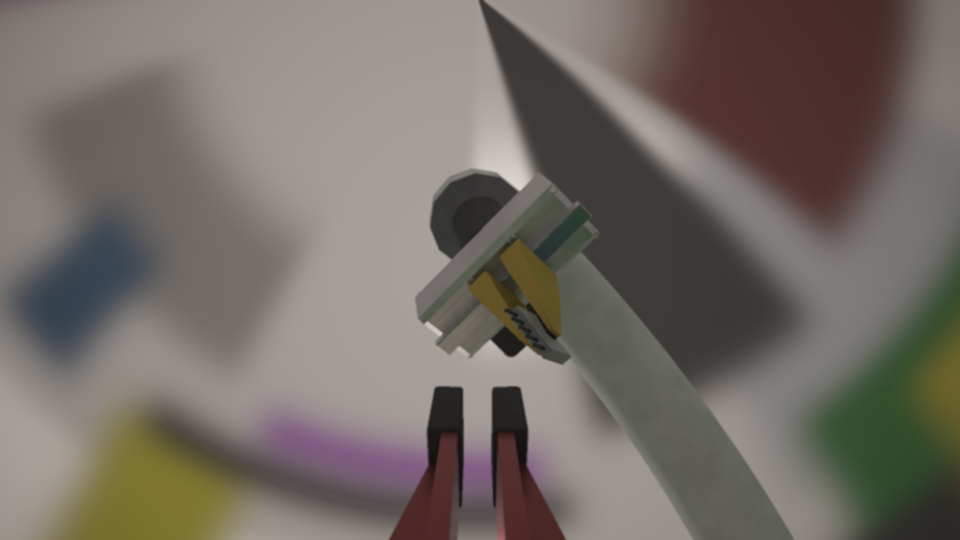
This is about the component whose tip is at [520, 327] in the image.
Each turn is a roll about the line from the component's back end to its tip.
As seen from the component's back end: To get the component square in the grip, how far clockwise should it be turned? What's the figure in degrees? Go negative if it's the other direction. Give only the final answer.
0

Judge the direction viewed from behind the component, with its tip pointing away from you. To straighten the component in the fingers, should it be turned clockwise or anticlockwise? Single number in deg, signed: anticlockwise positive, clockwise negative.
0
